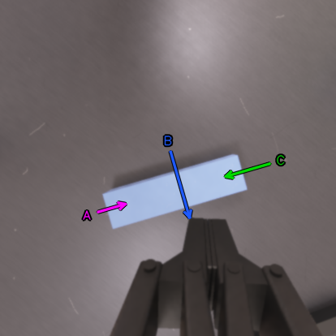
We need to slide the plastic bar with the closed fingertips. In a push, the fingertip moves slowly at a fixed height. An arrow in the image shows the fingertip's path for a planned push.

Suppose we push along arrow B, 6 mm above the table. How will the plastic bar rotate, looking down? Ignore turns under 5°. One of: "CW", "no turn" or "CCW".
CW
